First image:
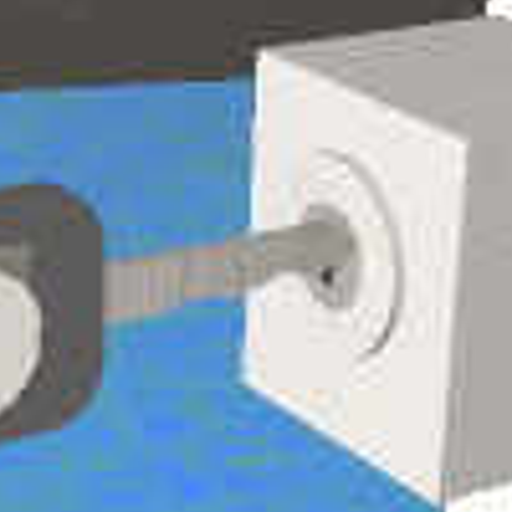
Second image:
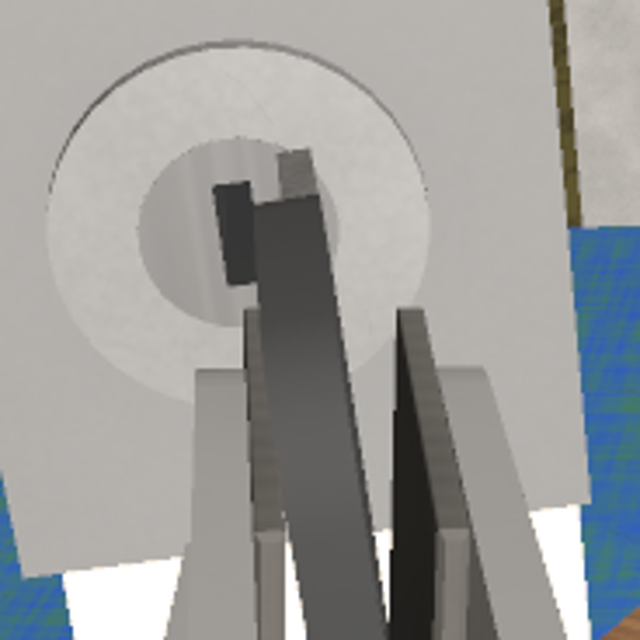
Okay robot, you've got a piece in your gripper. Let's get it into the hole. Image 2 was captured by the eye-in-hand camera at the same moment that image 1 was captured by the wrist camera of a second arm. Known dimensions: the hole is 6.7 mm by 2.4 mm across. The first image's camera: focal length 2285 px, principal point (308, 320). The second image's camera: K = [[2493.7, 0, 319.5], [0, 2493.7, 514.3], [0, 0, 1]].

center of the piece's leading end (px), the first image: (351, 245)
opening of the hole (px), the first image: (328, 256)
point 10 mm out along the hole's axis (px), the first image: (255, 272)
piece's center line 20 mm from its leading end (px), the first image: (198, 276)
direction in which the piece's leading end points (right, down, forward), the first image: [0.81, -0.18, 0.56]
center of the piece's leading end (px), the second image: (299, 183)
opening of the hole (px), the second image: (238, 234)
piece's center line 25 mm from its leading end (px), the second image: (317, 346)
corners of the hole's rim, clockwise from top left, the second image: (211, 185), (250, 180), (265, 282), (227, 287)
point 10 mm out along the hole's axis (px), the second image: (241, 296)
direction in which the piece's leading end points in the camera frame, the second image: [-0.04, -0.46, 0.89]
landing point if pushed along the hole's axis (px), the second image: (299, 182)
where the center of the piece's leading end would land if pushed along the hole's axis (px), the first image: (352, 245)
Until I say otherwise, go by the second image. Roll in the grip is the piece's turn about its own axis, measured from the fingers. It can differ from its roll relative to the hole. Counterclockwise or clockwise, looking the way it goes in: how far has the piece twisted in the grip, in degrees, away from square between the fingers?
counterclockwise, 9 degrees
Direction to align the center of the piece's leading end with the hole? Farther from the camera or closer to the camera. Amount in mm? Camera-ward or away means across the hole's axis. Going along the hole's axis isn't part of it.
3.1 mm farther
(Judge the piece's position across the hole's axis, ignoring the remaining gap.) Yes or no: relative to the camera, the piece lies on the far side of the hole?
No
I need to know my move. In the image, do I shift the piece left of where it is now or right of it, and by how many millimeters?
Left of it, 3.9 mm
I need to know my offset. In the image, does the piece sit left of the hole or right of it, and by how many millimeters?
Right of it, 3.9 mm
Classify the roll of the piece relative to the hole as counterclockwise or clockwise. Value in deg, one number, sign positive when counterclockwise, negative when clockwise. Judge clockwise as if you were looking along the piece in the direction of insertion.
1
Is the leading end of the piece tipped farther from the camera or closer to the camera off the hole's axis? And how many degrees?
0°
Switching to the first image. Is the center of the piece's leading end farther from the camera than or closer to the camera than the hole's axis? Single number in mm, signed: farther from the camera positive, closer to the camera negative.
-4.9
